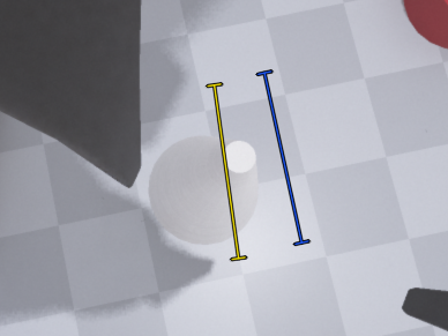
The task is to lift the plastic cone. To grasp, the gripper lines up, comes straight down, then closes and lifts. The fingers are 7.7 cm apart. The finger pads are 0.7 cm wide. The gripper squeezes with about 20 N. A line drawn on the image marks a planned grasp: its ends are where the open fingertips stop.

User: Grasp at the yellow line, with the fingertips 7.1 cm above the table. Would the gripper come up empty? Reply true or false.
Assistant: false
